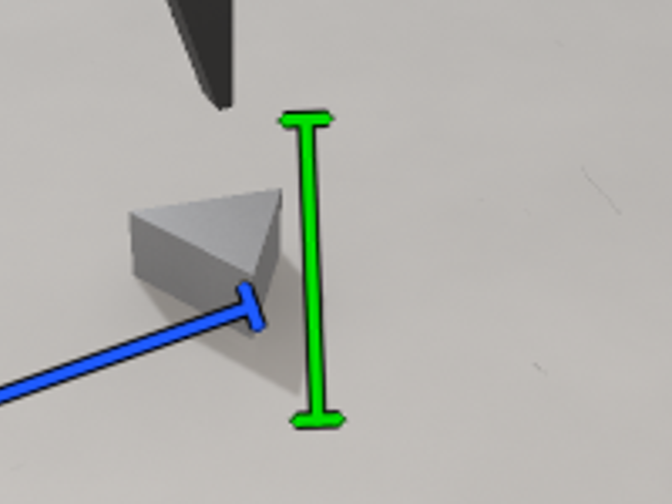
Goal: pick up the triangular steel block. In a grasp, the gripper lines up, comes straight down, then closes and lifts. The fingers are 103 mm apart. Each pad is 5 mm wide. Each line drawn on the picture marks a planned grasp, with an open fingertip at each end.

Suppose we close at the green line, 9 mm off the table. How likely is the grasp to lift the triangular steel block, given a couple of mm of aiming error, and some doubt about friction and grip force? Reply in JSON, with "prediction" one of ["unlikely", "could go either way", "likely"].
{"prediction": "unlikely"}
